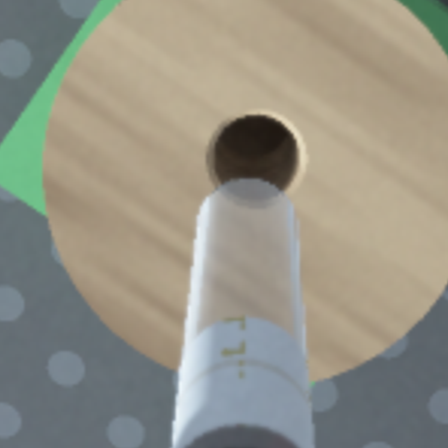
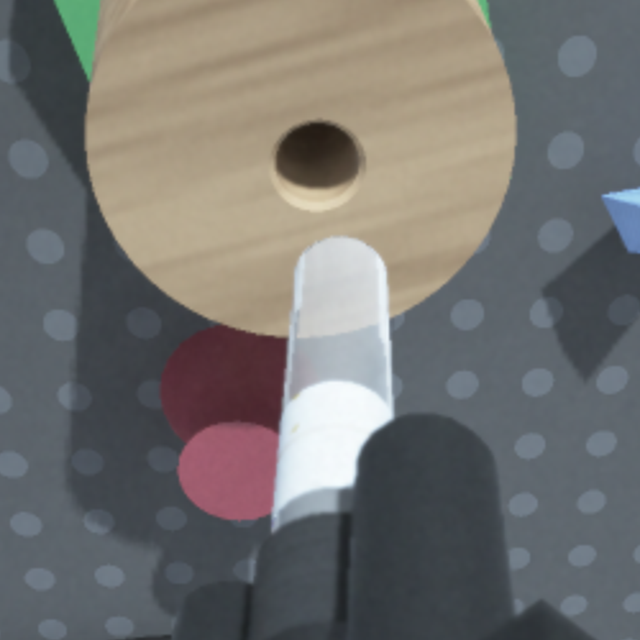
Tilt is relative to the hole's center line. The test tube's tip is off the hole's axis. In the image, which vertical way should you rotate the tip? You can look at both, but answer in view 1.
Down
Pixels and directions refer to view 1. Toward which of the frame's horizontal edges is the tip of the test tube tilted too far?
Toward the top edge
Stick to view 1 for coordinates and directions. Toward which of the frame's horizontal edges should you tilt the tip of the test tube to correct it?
Toward the bottom edge
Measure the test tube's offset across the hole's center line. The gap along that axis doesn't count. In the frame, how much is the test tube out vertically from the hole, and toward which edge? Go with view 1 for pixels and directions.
1 mm, toward the bottom edge
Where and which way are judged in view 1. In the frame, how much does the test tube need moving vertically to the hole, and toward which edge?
1 mm, toward the top edge
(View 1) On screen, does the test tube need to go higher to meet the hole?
Yes
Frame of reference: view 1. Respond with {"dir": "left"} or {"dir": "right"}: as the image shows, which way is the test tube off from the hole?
{"dir": "left"}
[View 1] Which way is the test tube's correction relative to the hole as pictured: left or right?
Right
